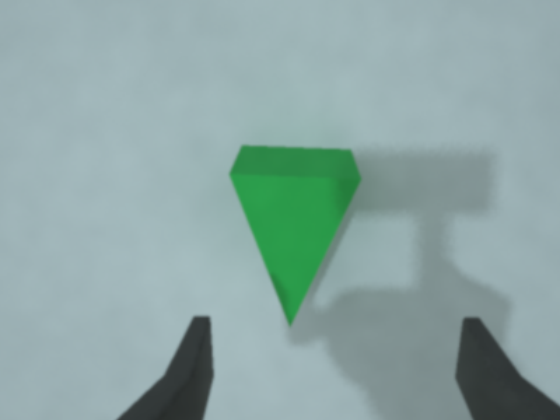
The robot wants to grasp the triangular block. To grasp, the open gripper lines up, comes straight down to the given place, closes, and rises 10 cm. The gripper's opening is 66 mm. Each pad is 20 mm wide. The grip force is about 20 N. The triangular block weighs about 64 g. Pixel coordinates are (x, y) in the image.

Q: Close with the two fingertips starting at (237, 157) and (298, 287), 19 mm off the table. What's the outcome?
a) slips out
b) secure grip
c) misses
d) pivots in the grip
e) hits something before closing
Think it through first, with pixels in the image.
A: Way in: a finger hits the triangular block at (290, 327).
Answer: e
